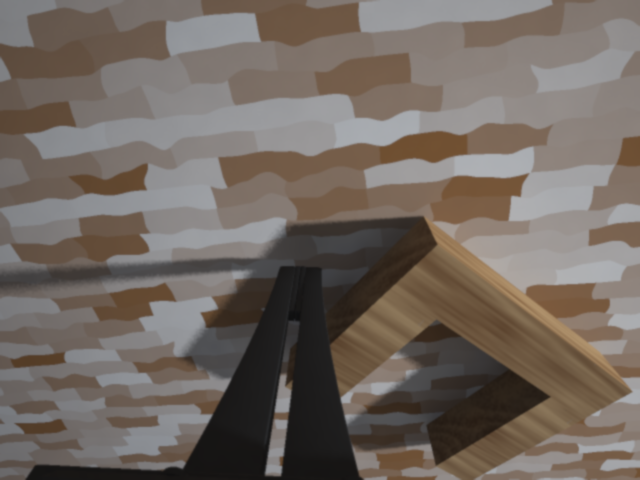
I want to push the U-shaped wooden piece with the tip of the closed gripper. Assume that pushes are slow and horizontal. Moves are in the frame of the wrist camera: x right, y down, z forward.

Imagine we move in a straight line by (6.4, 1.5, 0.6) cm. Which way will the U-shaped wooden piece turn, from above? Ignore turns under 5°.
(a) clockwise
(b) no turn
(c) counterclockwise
a
